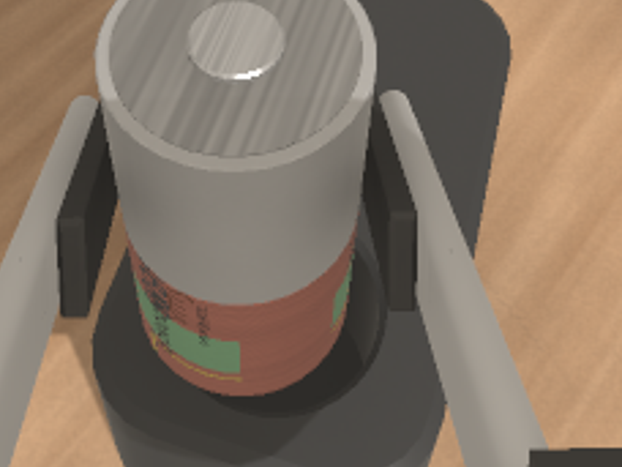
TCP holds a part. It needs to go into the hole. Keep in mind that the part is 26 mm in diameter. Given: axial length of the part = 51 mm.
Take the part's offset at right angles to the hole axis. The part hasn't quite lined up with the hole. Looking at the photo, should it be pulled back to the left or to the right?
It should be pulled back to the right.
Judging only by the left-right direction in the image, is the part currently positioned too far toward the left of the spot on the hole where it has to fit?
Yes
